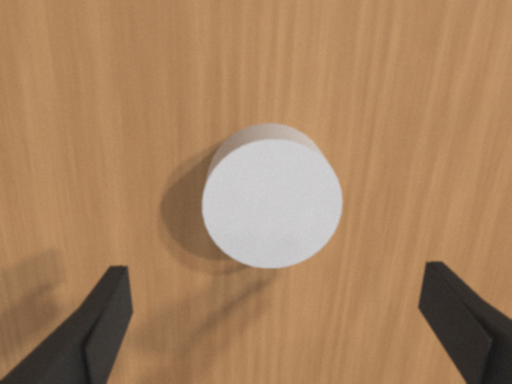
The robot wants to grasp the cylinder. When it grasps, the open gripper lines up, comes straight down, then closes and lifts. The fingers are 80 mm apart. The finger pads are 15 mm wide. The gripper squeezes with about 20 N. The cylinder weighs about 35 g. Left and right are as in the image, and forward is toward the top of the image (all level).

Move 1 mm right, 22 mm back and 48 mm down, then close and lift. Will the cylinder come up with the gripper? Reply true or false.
false

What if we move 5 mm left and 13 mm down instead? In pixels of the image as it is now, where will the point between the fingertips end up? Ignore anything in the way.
[258, 262]

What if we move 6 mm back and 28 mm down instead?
[270, 255]

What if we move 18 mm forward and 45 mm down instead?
[268, 172]

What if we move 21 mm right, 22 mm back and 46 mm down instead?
[319, 267]
